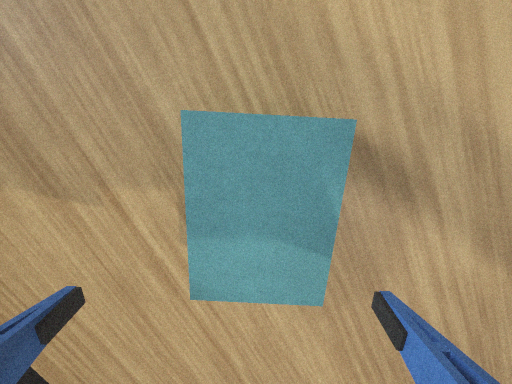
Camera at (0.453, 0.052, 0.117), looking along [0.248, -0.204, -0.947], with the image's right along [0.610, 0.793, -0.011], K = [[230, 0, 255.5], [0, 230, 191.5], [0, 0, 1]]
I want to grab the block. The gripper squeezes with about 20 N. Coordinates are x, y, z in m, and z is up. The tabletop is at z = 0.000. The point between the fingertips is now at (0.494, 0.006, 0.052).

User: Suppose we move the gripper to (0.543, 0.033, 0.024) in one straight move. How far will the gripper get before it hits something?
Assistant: About 0.041 m

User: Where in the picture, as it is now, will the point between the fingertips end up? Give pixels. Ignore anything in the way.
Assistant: (339, 290)

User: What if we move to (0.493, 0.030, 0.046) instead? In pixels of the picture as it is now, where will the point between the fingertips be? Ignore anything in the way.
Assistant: (278, 248)

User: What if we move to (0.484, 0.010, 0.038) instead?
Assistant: (224, 248)
